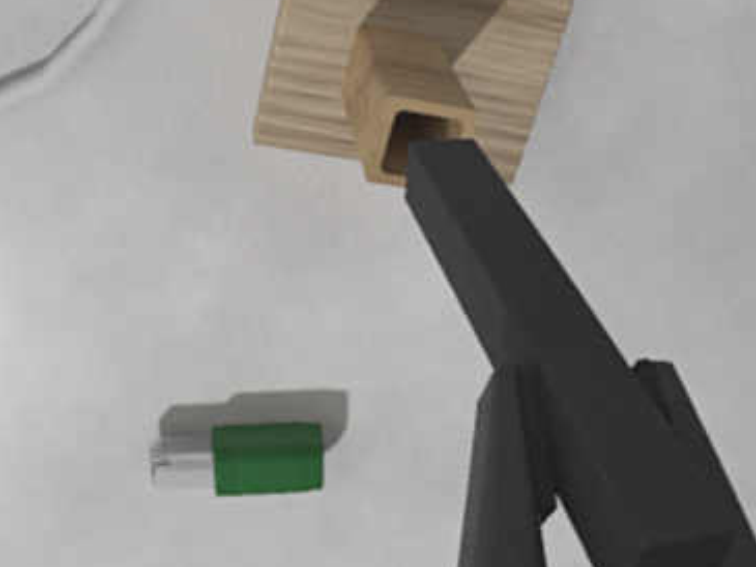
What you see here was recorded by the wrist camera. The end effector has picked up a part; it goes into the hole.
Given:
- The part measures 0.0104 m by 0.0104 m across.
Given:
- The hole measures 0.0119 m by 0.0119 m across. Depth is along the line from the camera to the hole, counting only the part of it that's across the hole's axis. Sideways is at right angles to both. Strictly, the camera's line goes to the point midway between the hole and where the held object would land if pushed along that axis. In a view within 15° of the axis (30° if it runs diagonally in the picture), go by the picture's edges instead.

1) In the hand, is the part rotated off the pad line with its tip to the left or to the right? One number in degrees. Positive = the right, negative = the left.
-5.6

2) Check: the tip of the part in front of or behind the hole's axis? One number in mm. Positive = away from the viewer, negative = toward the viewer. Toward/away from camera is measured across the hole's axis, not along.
-3.0

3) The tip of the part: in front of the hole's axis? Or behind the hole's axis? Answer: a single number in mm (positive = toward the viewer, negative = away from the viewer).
3.0

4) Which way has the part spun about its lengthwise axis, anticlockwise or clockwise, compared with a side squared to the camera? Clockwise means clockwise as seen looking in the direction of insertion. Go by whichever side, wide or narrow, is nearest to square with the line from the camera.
clockwise

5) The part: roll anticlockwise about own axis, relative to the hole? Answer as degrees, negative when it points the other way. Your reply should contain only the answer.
10.2

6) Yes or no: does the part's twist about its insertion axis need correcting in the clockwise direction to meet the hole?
Yes

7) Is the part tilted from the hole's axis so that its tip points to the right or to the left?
left

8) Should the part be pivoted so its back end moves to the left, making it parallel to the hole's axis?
yes

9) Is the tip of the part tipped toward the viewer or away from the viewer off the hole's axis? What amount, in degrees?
toward, 3.1°
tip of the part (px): (439, 169)
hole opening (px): (422, 147)
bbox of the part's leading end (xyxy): [403, 137, 476, 201]
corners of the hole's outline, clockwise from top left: (396, 108), (466, 120), (446, 184), (378, 173)
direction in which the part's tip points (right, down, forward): [-0.19, -0.57, 0.80]
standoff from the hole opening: 14.2 mm
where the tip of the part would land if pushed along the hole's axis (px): (422, 129)
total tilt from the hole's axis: 5.6°
